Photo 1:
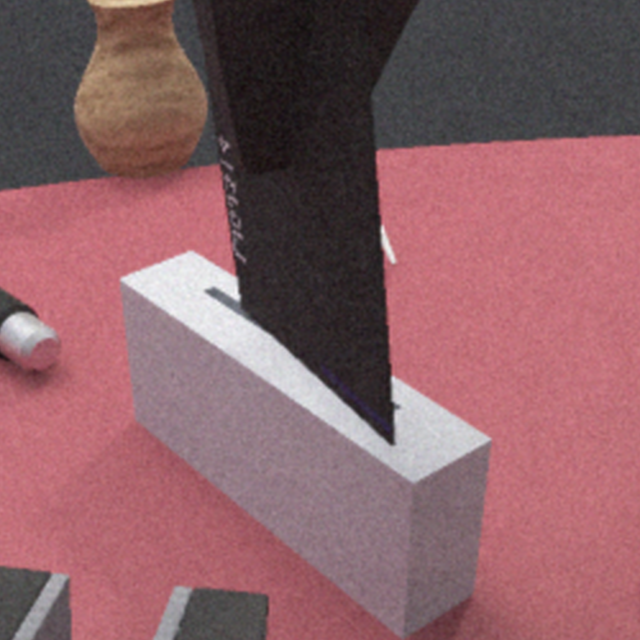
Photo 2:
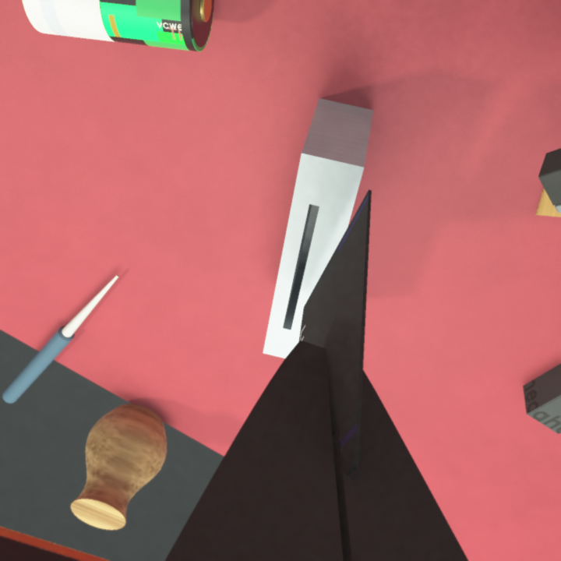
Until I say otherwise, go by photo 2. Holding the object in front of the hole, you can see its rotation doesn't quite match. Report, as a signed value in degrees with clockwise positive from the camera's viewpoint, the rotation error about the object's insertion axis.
+10.6 degrees
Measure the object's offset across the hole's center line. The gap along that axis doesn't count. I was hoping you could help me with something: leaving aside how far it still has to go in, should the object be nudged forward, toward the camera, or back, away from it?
back
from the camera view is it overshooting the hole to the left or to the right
to the right
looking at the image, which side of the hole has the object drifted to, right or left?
right
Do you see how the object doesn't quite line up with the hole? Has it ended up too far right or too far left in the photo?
It's ended up too far right.
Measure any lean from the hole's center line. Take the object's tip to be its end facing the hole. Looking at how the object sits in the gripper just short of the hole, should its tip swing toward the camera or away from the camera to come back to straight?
Its tip should swing 3.5° away from the camera.
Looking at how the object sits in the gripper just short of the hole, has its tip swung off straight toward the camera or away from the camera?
Its tip has swung 3.5° toward the camera.
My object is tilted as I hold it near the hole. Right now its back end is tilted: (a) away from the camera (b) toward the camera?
a
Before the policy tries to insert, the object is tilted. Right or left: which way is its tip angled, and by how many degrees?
Left, 3.6 degrees
